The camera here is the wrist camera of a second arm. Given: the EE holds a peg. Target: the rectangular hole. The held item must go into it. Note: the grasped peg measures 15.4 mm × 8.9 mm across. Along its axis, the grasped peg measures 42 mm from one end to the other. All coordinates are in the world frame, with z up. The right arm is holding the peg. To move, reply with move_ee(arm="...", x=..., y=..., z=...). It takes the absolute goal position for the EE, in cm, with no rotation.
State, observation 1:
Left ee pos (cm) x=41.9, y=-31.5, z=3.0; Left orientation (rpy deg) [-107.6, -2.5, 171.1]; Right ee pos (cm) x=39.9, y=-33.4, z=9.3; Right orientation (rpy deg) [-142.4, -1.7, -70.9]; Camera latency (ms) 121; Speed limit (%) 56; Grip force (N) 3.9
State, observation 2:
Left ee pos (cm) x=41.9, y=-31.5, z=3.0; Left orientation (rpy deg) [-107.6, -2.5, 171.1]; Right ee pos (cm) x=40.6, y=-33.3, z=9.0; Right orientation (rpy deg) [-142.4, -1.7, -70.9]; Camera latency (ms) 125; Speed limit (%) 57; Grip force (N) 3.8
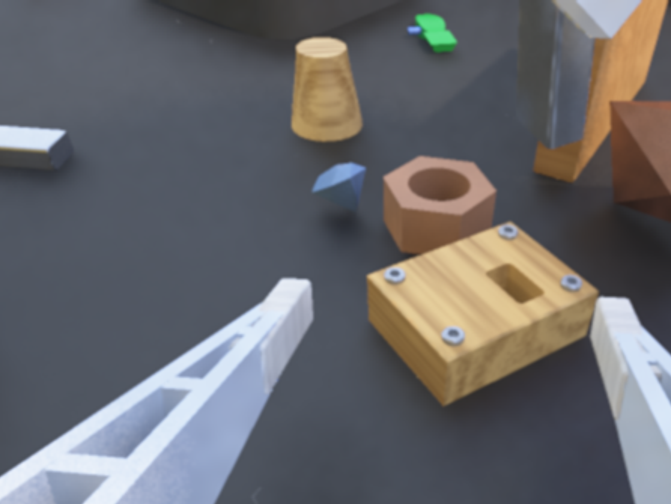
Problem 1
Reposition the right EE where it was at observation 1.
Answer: move_ee(arm="right", x=39.9, y=-33.4, z=9.3)

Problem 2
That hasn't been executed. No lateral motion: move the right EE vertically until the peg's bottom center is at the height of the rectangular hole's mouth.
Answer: move_ee(arm="right", x=40.6, y=-33.3, z=4.4)

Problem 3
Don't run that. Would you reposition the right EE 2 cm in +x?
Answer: move_ee(arm="right", x=42.6, y=-33.3, z=9.0)
